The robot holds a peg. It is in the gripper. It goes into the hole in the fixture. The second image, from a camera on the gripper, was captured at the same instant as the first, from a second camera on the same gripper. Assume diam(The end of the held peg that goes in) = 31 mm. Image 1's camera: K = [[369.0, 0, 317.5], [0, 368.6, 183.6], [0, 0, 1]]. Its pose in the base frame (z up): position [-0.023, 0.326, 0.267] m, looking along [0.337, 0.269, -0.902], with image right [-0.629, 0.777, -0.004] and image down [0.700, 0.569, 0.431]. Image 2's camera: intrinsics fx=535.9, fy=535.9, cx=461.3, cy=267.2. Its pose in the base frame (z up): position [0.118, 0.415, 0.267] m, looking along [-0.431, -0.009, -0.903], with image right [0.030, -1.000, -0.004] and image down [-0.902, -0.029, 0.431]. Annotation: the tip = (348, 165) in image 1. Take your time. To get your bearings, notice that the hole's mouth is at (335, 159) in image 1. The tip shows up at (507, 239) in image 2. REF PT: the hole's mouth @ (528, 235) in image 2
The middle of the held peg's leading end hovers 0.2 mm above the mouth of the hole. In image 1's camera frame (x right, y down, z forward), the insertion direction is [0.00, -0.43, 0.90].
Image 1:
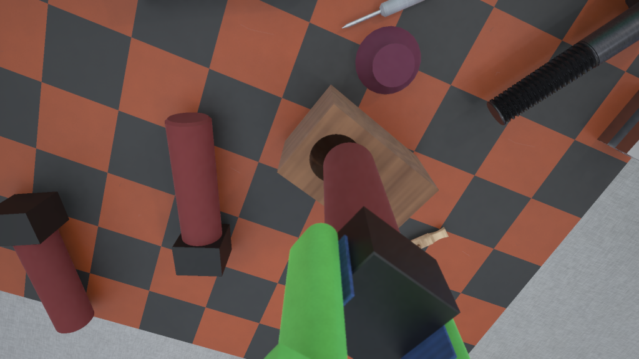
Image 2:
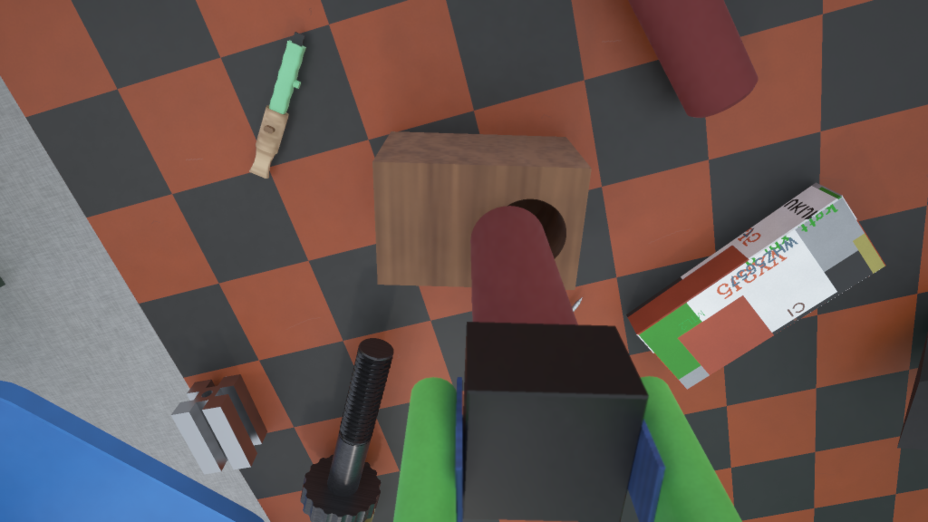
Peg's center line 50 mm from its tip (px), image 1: (355, 205)
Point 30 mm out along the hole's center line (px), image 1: (338, 180)
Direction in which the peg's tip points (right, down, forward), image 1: [0.00, -0.43, 0.90]
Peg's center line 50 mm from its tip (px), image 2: (518, 296)
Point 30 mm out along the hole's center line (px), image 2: (536, 266)
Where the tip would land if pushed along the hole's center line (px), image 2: (507, 239)
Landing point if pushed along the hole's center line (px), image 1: (348, 165)
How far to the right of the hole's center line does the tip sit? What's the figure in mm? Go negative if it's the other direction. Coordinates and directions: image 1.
7.1
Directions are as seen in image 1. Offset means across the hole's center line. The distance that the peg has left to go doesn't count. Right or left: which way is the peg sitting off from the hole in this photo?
right
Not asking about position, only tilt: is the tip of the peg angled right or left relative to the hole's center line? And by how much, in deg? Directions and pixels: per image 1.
0°
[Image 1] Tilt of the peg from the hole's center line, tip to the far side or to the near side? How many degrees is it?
0°
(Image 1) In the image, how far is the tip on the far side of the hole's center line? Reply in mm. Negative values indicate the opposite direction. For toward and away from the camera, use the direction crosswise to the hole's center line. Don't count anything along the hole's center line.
5.1
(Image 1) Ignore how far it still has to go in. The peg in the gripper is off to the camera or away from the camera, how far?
Away from the camera, 5.1 mm.
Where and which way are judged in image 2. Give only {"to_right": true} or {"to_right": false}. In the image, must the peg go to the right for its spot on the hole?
{"to_right": true}
